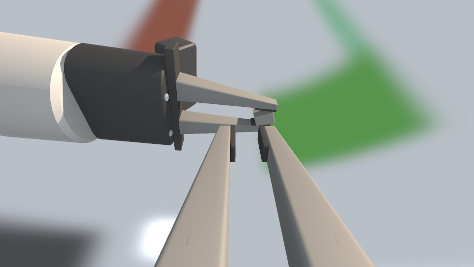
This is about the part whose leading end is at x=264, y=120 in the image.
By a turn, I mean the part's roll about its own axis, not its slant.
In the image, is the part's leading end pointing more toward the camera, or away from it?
toward
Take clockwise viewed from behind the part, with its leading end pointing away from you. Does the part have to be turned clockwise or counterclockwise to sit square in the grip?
counterclockwise
